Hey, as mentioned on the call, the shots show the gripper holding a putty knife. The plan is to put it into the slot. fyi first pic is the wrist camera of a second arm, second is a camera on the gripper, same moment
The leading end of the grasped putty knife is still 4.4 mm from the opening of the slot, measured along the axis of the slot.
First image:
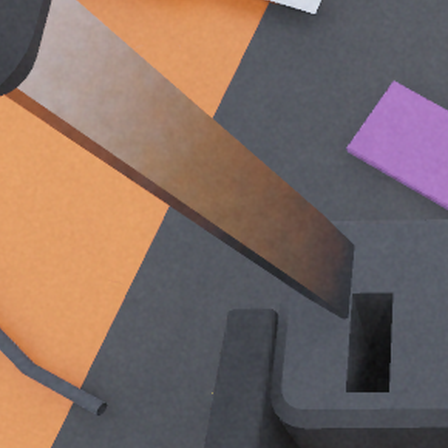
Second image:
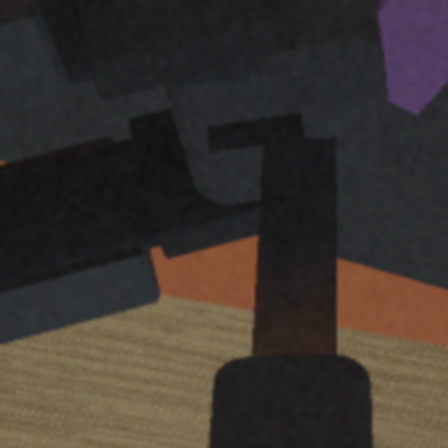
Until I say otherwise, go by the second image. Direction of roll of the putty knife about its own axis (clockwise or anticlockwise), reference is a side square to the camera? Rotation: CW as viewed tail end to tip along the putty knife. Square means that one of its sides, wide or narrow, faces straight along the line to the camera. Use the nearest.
Anticlockwise

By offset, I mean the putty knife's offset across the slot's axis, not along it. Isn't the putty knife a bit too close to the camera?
Yes

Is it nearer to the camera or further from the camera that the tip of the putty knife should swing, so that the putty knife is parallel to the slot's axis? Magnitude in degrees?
20 degrees nearer

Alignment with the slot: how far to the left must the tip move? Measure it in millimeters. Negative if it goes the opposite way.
6

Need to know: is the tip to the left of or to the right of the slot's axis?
Right

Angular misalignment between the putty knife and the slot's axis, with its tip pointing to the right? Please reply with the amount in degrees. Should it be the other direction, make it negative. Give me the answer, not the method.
6

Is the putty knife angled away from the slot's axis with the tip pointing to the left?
No

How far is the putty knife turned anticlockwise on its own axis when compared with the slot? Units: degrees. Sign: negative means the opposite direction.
-3
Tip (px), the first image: (348, 281)
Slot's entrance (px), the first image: (370, 341)
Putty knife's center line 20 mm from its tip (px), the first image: (255, 209)
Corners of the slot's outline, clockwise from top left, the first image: (352, 293), (393, 292), (389, 392), (345, 392)
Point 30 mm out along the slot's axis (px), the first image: (331, 208)
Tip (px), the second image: (300, 141)
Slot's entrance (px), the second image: (255, 133)
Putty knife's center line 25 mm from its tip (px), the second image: (297, 252)
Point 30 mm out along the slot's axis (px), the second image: (278, 319)
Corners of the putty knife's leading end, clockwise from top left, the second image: (264, 139), (335, 137), (335, 142), (264, 145)
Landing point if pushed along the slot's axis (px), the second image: (296, 114)
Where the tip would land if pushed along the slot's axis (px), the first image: (353, 297)
